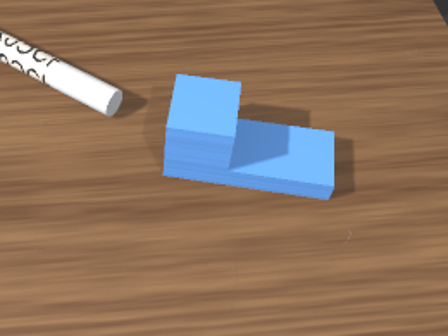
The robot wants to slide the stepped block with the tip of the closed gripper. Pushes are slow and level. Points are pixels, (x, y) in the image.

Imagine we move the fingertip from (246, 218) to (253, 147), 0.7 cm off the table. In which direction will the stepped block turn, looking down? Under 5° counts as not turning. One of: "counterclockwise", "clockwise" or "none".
counterclockwise
